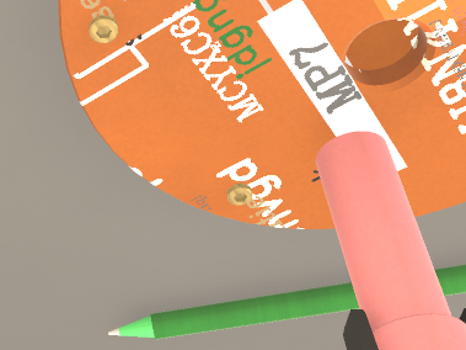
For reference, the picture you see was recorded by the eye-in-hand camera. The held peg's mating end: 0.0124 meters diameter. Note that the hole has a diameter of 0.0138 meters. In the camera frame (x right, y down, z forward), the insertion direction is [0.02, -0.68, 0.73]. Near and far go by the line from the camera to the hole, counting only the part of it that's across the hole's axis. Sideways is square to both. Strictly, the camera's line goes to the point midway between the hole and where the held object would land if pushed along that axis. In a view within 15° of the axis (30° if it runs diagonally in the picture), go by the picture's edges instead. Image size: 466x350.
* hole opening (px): [387, 56]
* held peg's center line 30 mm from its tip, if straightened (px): [402, 280]
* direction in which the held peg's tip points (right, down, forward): [-0.01, -0.78, 0.63]
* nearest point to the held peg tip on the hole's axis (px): [401, 83]
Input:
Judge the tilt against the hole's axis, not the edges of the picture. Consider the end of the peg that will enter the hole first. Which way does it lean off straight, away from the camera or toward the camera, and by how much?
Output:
Toward the camera, 7°
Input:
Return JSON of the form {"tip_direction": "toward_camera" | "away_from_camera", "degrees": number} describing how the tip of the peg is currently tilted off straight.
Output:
{"tip_direction": "toward_camera", "degrees": 7}
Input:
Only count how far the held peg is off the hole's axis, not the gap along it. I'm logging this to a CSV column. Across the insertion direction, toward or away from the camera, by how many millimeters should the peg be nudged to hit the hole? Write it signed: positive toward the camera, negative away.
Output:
11
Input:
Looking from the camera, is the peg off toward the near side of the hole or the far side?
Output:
Far side
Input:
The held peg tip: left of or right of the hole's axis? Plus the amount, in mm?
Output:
left, 12 mm
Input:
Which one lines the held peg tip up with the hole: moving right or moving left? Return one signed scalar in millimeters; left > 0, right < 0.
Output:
-12
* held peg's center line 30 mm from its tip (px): [398, 295]
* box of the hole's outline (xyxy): [346, 22, 429, 88]
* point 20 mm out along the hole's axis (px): [425, 128]
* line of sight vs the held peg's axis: 52°
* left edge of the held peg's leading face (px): [317, 167]
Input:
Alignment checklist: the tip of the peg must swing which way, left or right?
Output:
left
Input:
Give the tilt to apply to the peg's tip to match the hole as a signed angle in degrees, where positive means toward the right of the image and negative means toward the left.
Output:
-3°
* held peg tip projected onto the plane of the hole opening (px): [339, 126]
